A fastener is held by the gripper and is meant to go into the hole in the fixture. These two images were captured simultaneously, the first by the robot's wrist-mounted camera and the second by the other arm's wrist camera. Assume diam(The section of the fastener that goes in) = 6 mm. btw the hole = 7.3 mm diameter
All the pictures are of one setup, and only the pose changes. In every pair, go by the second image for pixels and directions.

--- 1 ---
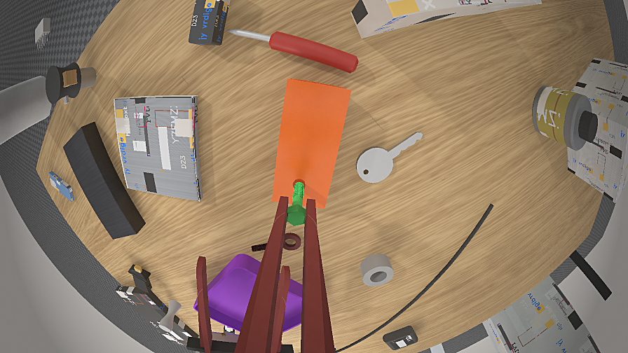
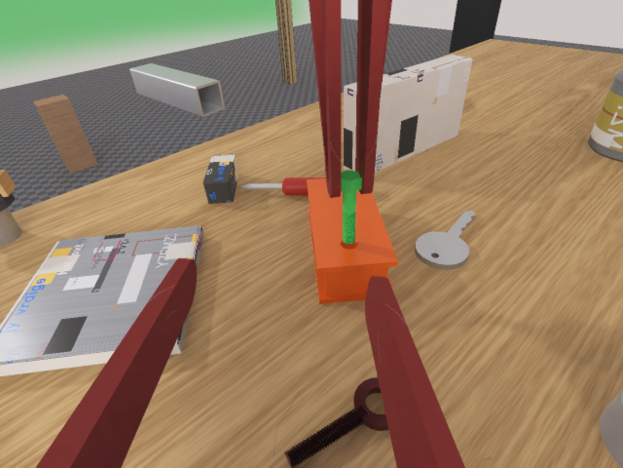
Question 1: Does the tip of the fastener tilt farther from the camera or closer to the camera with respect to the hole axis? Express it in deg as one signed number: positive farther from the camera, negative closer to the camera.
0
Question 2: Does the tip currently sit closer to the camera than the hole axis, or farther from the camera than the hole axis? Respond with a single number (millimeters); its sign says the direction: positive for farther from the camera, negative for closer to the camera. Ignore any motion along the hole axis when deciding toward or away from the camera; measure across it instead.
0.1
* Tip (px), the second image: [349, 240]
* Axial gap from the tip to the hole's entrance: 1.8 mm

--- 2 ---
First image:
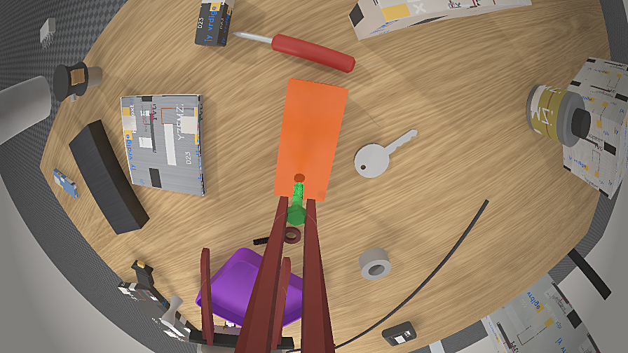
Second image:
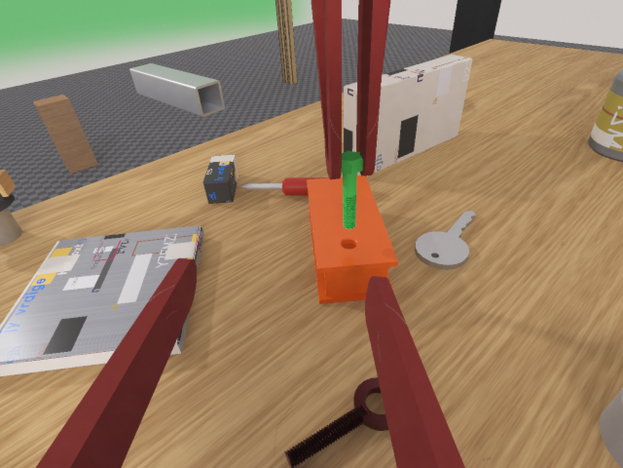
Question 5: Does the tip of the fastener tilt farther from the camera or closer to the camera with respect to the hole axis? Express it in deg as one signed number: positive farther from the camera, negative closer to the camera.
0
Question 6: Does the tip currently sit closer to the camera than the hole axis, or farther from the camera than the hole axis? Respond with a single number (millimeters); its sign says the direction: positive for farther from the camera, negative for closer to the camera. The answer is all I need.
0.0
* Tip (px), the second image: [349, 225]
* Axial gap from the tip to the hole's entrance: 10.5 mm

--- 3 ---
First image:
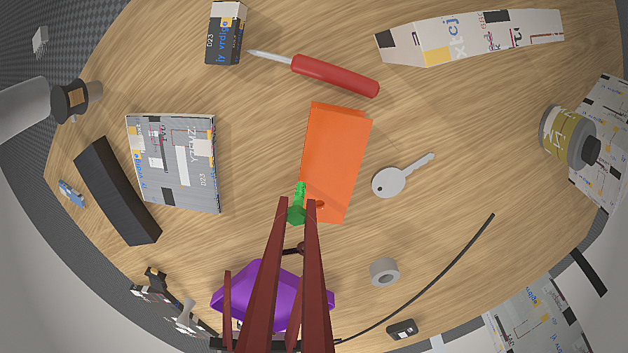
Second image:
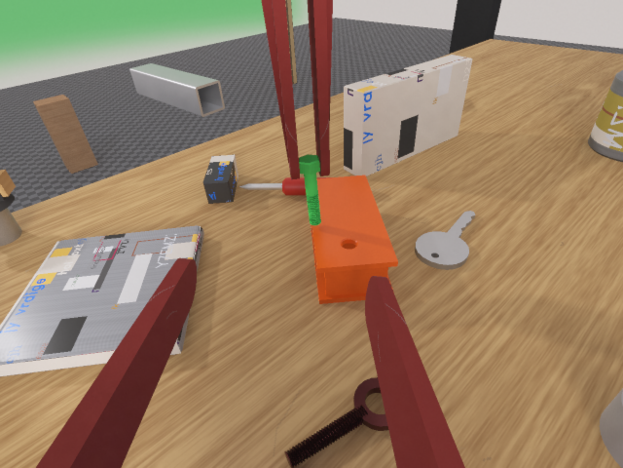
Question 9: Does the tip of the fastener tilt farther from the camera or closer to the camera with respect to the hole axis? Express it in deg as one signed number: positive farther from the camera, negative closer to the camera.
-2
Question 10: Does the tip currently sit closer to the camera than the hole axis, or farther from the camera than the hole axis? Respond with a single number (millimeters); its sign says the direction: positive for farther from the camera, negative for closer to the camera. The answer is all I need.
13.7
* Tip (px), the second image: [315, 222]
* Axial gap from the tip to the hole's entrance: 2.7 mm
